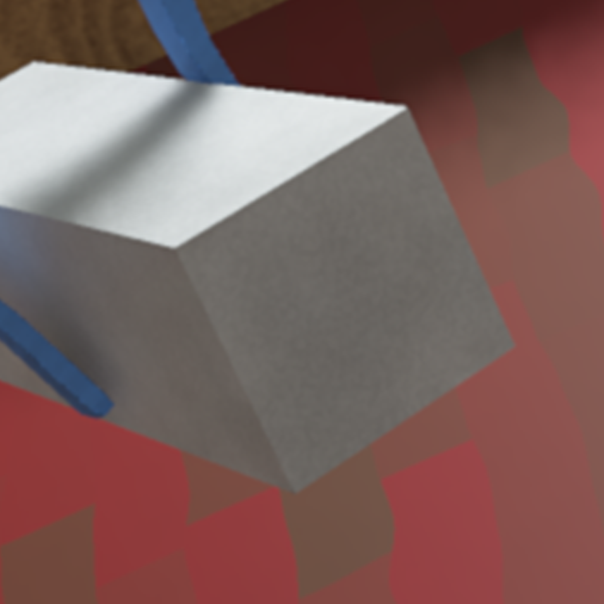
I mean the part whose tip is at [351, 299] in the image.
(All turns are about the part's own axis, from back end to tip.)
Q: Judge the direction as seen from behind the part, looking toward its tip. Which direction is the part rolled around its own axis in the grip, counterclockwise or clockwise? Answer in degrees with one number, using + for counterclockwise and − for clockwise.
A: 16

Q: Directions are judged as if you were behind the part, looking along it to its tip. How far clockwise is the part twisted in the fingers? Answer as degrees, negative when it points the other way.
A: -16

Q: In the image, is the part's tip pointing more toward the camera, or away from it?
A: toward

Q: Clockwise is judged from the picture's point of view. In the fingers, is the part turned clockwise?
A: yes
